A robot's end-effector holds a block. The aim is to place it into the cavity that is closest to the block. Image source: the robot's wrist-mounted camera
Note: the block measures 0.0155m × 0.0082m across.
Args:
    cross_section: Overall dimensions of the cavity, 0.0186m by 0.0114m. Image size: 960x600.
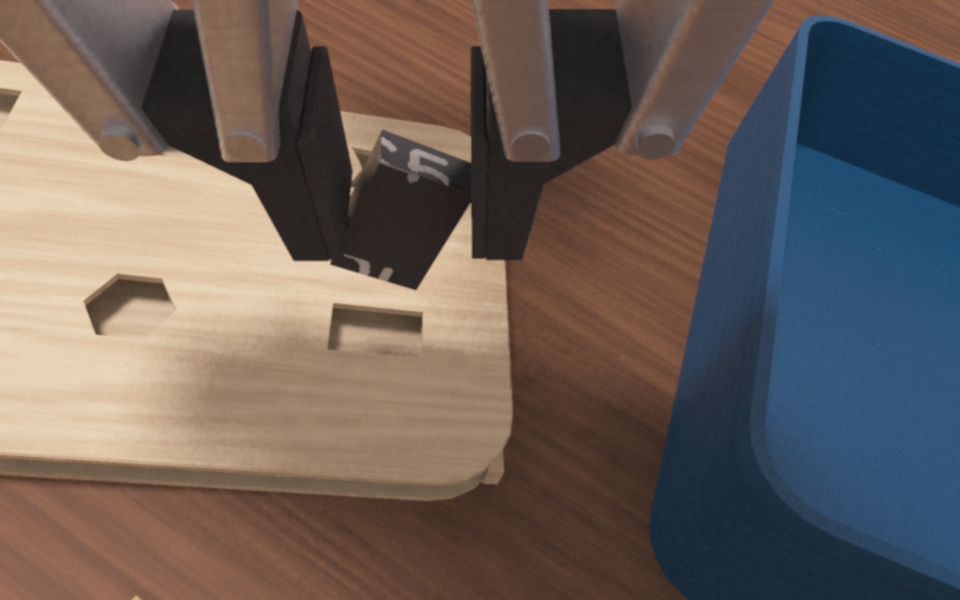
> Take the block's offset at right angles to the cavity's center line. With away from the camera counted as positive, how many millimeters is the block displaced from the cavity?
-3 mm

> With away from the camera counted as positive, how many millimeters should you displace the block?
3 mm

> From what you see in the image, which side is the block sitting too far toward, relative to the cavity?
The left

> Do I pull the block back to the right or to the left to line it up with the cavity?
right

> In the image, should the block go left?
No

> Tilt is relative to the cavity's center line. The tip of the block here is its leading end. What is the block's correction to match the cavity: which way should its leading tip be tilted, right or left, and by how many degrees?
Right, 15 degrees

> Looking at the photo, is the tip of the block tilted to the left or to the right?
To the left.

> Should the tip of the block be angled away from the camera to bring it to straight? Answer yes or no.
yes
